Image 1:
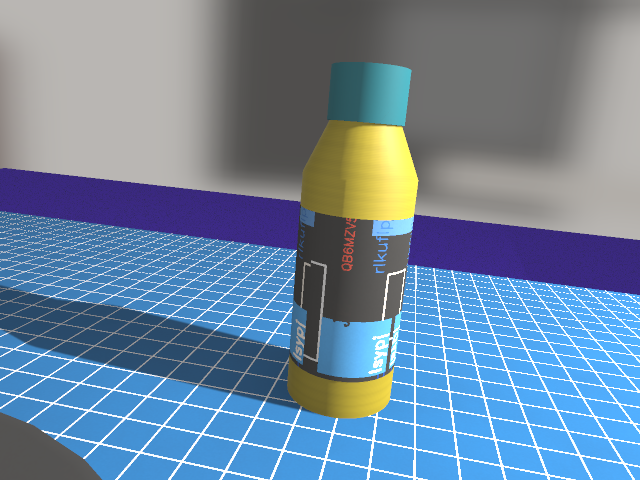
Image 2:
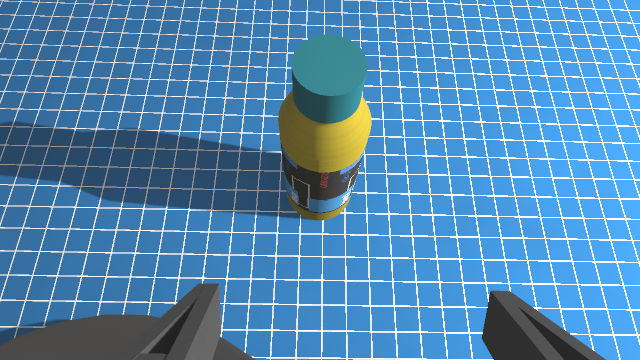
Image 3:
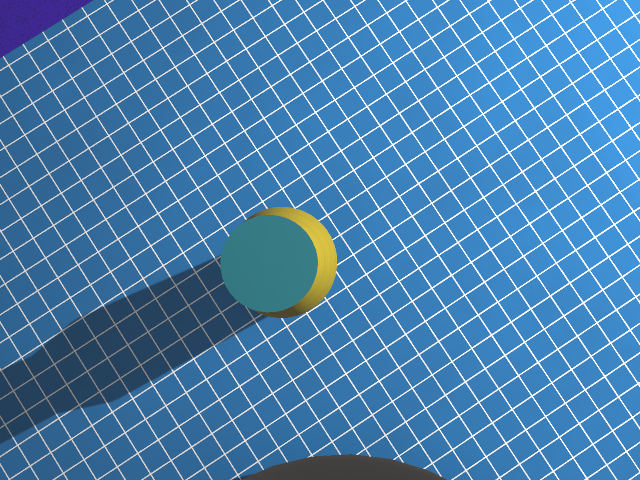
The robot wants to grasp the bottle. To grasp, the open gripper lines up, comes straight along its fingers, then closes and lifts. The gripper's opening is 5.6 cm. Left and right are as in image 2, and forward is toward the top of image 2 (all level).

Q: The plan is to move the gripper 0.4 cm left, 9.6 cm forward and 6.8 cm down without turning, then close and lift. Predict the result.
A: It's held firmly, and lifts cleanly.

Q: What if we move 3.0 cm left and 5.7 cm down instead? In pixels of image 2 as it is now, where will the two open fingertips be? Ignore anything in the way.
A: [163, 323] and [328, 327]

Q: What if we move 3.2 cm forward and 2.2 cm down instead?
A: [246, 200] and [436, 206]
